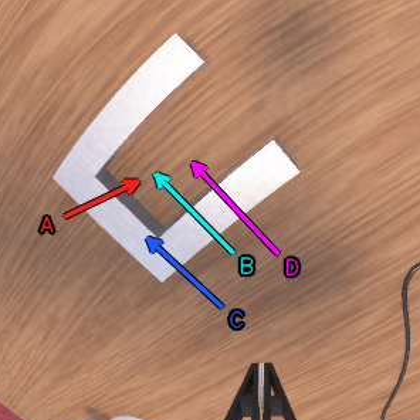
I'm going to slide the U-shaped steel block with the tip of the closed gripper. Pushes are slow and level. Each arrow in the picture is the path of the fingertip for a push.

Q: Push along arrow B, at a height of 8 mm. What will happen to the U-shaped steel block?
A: It slides along with almost no turn.
